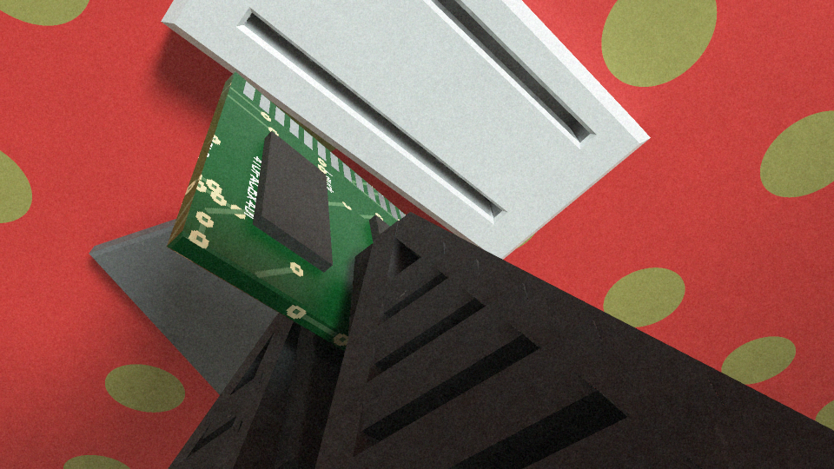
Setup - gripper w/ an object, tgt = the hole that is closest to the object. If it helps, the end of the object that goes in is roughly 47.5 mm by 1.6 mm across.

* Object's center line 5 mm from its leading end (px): (390, 225)
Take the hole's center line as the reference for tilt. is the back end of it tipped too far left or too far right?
right
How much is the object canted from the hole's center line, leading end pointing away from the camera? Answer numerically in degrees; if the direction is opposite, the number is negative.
1
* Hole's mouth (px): (388, 130)
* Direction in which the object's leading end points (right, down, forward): [-0.18, -0.56, 0.81]
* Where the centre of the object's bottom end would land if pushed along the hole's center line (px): (386, 150)
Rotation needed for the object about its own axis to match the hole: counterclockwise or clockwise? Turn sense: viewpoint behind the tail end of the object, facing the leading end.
Counterclockwise
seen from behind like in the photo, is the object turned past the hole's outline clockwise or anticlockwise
clockwise
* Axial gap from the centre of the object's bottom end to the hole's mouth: 15.2 mm
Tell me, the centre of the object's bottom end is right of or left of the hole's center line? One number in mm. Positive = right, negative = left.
-0.4
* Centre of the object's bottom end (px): (385, 204)
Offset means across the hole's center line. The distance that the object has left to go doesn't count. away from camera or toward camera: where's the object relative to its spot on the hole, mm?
away from camera, 3.2 mm
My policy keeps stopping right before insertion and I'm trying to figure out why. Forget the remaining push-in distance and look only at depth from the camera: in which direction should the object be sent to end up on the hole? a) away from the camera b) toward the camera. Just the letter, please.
b
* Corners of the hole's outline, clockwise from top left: (251, 13), (503, 212), (494, 220), (242, 26)
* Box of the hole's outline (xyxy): [242, 13, 503, 220]
